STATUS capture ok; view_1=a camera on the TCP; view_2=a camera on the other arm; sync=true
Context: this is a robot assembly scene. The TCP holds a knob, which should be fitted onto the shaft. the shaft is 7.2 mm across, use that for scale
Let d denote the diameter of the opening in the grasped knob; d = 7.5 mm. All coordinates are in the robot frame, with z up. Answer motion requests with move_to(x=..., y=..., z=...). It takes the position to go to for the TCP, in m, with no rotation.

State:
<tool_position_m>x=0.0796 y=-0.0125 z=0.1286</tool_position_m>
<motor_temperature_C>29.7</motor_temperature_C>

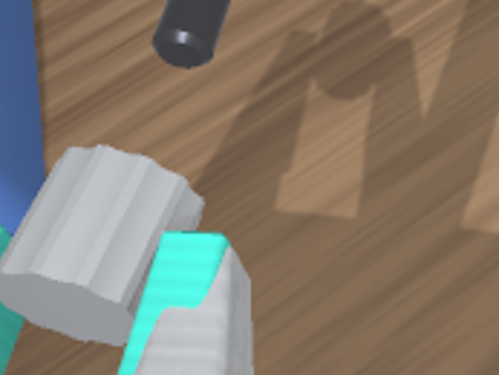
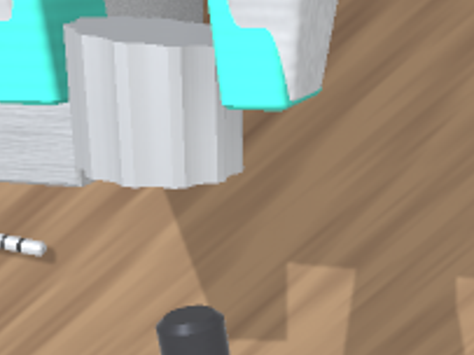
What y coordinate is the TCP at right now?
-0.0125 m
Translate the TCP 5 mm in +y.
move_to(x=0.0796, y=-0.0075, z=0.1286)
